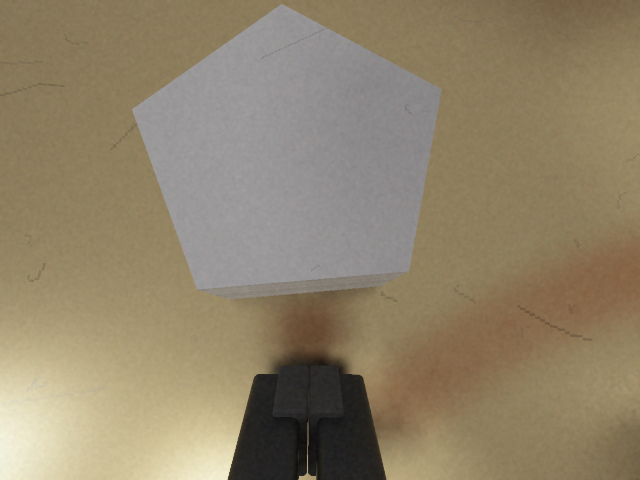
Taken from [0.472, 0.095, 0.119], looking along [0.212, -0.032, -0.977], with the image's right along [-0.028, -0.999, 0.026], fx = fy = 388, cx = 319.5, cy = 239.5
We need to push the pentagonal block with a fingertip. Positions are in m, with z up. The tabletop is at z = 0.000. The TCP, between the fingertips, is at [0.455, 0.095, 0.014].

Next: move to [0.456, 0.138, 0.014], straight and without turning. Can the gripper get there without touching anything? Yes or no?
Yes
